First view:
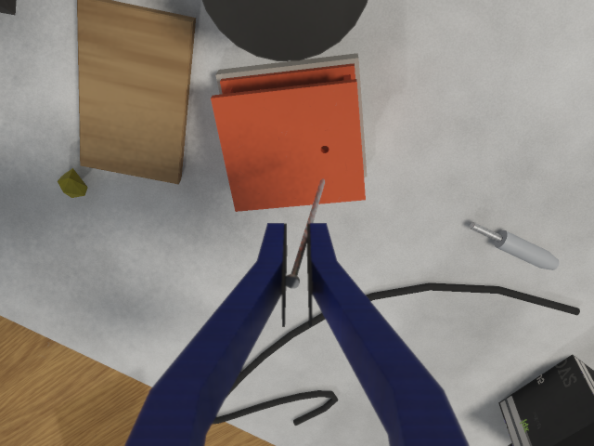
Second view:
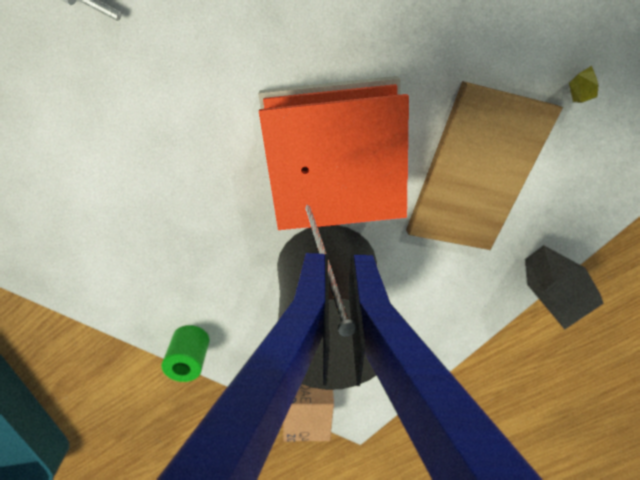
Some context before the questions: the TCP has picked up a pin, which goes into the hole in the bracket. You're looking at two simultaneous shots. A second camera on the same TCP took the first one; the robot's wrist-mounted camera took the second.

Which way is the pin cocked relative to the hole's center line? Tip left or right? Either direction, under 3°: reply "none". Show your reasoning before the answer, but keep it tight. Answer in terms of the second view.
Tip at (307, 204)
50 mm back along its center line: (334, 289)
If it were straight, that would be at (309, 287)
The difference has a component of 25.0 px right
At about 3.91 px/mm, that's 25.0 / 3.91 = 6.4 mm
Its back end leans asin(6.4 / 50) = 7° that way, so its tip points left
So: left
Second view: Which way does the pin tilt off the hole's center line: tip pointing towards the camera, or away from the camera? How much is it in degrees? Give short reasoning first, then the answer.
If it were straight, the pin would be seen about 25° from end-on
It's seen about 27° from end-on
Its back end leans 27 - 25 = 2° away from the camera, so its tip points towards the camera
So: towards, 2°
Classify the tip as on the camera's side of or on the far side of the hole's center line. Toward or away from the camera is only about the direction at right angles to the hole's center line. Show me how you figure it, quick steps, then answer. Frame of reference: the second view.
The second view: tip at (307, 204), hole at (305, 170)
The first view: tip at (323, 178), hole at (324, 149)
Let g be the gap along the axis, d the offset away from the second view's camera, and s the offset to the right in the second view
s ≈ 0.3 mm
In the second view it looks 12.1 mm out along the axis: 0.35 g + 0.94 d = 12.1
In the first view it looks 10.7 mm out along the axis: 0.41 g - 0.91 d + 0.02 s = 10.7
Solving: g = 29.9 mm, d = 1.7 mm
So: far side
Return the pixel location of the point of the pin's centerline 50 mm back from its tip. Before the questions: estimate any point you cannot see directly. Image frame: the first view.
(301, 252)
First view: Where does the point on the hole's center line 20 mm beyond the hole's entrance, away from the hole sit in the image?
(324, 170)
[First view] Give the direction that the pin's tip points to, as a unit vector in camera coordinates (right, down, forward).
[0.17, -0.50, 0.85]
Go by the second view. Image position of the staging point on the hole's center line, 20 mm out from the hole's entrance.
(305, 188)
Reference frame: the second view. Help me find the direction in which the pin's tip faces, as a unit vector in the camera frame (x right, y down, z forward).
[-0.17, -0.51, 0.84]
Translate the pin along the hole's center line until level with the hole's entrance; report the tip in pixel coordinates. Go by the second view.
(306, 174)
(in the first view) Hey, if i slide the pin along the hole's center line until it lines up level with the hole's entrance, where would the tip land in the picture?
(323, 145)
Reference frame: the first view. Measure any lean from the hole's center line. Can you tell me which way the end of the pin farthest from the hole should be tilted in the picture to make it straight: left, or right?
Right
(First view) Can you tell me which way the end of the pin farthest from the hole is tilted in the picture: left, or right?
Left
